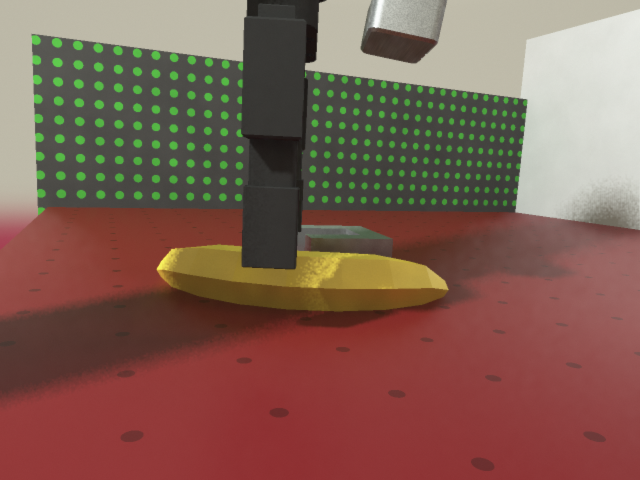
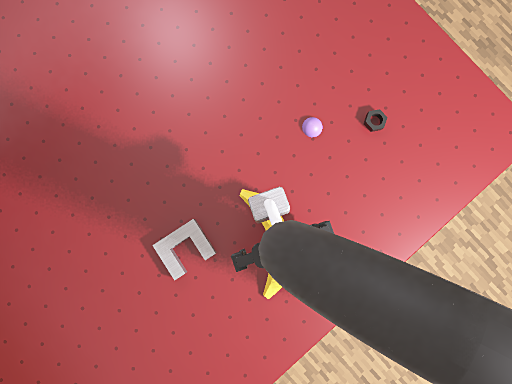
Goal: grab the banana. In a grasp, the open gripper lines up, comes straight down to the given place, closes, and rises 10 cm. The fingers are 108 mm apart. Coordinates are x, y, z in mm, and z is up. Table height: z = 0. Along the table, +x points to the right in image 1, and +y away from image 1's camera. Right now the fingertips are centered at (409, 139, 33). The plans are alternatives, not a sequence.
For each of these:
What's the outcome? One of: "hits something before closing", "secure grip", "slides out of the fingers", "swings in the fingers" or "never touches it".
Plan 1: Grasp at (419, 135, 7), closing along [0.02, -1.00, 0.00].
secure grip
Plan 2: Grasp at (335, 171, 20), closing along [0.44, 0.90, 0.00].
slides out of the fingers
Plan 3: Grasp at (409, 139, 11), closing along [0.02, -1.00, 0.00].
secure grip
